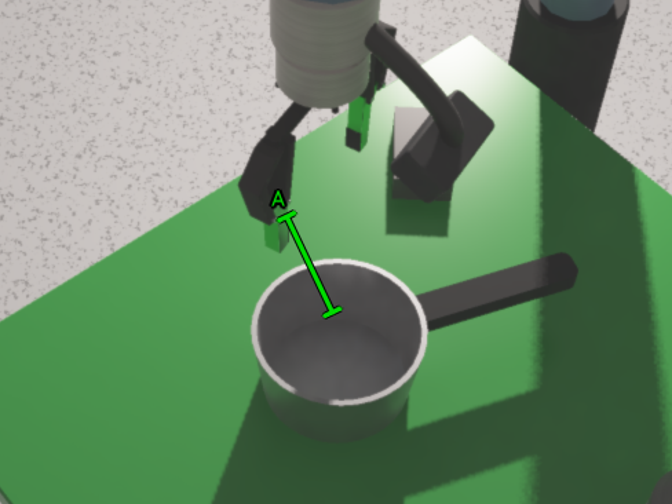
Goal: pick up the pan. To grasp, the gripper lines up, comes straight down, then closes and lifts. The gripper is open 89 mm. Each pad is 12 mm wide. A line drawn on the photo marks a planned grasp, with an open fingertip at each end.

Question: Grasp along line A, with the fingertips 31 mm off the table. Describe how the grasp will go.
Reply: It's held firmly, and lifts cleanly.
